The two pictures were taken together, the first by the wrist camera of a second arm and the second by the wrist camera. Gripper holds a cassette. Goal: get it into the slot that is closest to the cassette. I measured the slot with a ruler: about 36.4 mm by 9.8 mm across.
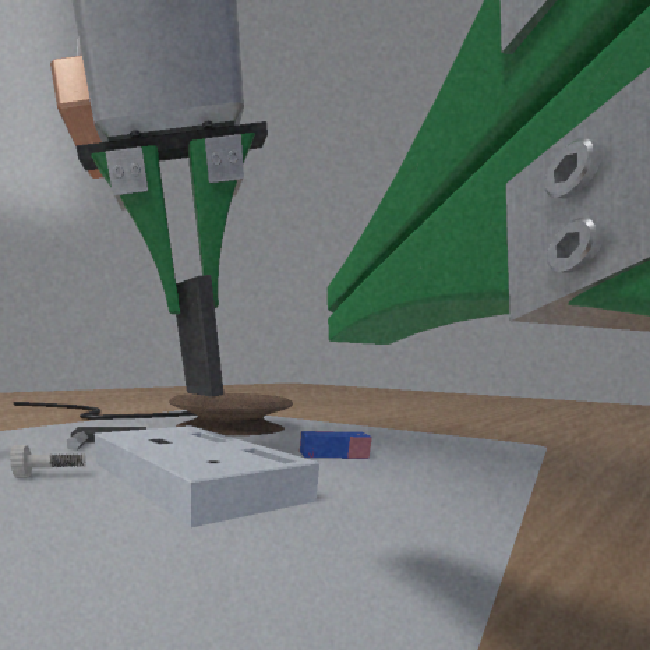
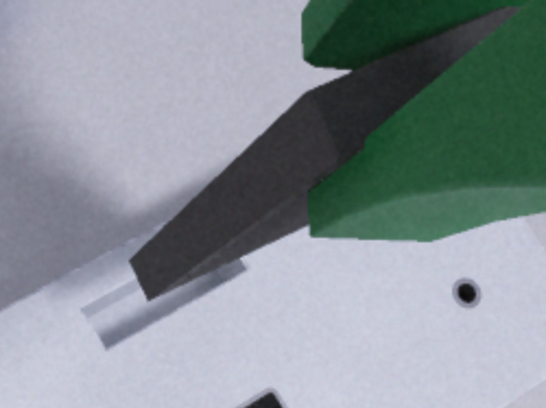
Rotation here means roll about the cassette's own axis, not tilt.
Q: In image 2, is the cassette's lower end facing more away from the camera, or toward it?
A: away
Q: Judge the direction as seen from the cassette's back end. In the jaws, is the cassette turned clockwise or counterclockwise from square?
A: counterclockwise
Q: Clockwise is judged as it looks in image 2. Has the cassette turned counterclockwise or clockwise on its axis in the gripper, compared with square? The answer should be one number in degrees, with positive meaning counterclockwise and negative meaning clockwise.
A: 25
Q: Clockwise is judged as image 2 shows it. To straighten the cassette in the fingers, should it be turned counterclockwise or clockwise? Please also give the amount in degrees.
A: clockwise, 25 deg
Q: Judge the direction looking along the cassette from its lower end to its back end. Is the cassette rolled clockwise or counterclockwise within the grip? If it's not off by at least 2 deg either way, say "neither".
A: clockwise
